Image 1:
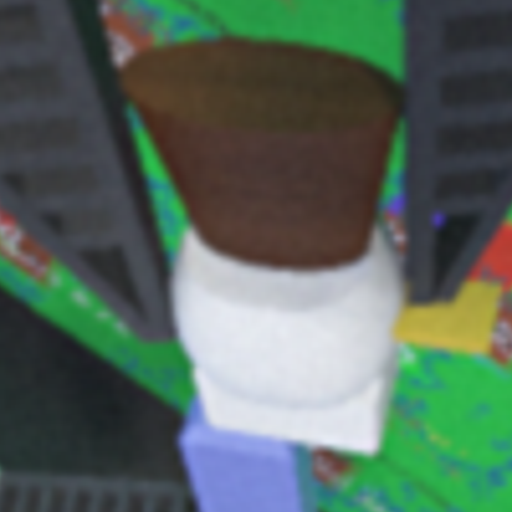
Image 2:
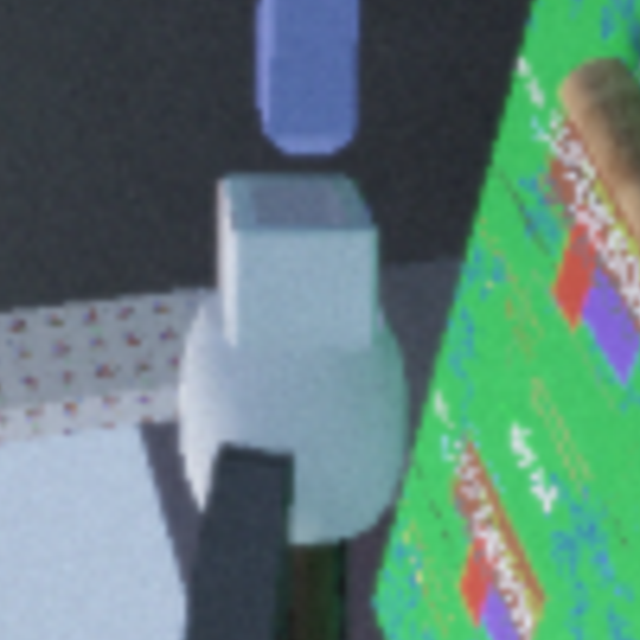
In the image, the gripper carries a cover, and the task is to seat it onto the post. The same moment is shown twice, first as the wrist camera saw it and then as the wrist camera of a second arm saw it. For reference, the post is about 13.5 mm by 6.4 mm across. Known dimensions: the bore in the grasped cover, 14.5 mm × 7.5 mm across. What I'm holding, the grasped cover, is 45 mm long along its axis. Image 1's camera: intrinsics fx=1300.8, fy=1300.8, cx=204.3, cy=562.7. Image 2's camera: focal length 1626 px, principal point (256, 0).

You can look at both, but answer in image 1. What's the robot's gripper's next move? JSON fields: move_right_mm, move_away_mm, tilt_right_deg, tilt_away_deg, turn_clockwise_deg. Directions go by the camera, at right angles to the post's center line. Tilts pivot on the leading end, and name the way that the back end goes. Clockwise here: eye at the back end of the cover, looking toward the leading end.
{"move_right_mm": -7.2, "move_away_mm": 2.6, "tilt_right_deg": 1, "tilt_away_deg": -1, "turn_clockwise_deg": 0}
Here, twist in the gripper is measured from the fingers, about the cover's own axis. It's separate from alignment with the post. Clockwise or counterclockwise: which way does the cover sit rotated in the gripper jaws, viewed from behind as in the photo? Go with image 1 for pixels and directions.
Clockwise
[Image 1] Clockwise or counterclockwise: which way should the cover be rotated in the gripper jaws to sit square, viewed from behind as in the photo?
Counterclockwise
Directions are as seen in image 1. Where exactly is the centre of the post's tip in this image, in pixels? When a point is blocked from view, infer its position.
(241, 419)
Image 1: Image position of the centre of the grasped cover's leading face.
(303, 394)
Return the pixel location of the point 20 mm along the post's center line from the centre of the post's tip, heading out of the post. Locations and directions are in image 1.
(220, 318)
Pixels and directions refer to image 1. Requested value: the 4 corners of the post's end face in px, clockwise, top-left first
(202, 400), (288, 414), (281, 438), (195, 423)
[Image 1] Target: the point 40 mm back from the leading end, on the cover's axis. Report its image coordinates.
(265, 130)
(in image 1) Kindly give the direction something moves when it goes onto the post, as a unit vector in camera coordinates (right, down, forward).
[0.13, 0.41, 0.90]
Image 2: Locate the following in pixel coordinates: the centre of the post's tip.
(302, 137)
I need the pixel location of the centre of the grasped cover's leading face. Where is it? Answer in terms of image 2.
(296, 202)
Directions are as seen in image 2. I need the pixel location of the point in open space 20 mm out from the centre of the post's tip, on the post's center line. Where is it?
(295, 380)
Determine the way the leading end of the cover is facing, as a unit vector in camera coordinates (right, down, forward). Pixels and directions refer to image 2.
[0.02, -0.99, -0.12]
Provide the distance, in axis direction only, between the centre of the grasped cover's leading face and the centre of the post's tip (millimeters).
7.3 mm
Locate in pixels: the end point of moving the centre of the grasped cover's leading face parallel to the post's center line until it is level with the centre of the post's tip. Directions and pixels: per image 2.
(298, 117)
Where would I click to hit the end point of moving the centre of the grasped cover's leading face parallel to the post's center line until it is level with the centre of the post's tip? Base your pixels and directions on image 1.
(307, 427)
